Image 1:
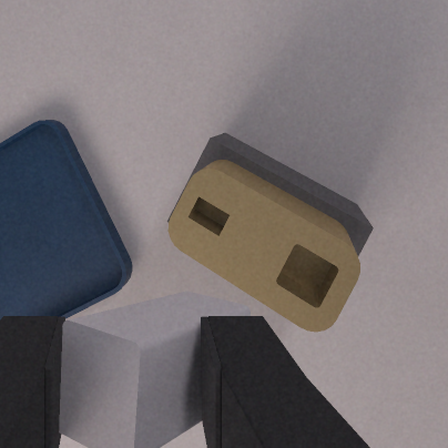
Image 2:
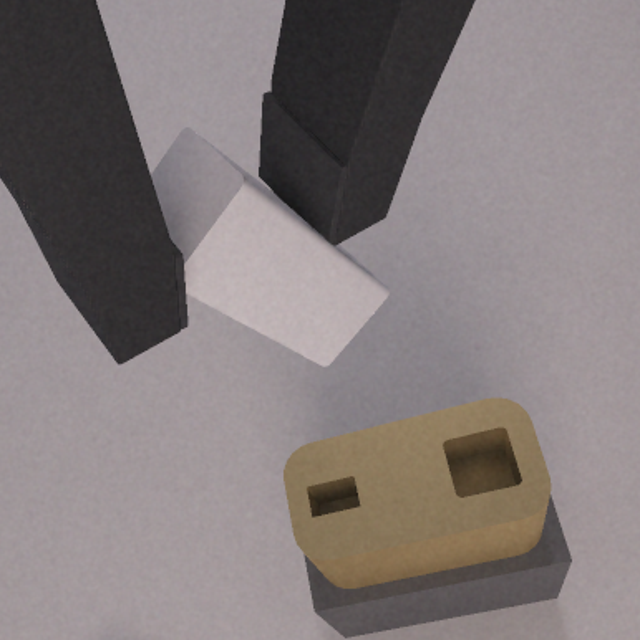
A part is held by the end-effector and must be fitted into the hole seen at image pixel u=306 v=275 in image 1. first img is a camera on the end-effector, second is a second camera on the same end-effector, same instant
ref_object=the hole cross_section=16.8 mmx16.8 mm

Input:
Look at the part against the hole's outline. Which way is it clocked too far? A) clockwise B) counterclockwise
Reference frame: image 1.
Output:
B
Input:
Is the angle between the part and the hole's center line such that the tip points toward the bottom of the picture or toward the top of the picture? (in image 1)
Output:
Down
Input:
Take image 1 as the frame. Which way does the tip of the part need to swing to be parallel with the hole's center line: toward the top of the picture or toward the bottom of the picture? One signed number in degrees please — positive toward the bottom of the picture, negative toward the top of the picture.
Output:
-8
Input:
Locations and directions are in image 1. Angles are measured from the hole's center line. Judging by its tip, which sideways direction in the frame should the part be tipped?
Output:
Left
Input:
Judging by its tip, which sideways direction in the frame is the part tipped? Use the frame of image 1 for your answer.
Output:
Right
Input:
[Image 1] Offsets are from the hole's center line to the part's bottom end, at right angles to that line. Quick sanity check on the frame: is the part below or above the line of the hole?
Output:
Above
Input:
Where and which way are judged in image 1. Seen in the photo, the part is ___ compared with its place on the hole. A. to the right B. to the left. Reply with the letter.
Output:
B
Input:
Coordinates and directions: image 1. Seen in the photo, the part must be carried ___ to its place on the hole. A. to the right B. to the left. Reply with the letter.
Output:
A
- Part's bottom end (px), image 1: x=213, y=339
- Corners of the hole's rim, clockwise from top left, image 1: x=295, y=242, x=340, y=268, x=318, y=309, x=274, y=282
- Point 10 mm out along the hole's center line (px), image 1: x=307, y=284
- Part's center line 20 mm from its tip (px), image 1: x=159, y=361
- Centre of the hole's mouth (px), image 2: x=481, y=462
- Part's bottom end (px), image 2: x=330, y=303
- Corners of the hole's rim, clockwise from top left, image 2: x=441, y=441, x=505, y=425, x=523, y=484, x=457, y=498
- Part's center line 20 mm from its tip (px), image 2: x=258, y=256
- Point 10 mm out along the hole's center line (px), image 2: x=481, y=448
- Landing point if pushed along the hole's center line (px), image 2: x=392, y=479
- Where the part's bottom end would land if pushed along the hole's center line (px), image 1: x=248, y=237
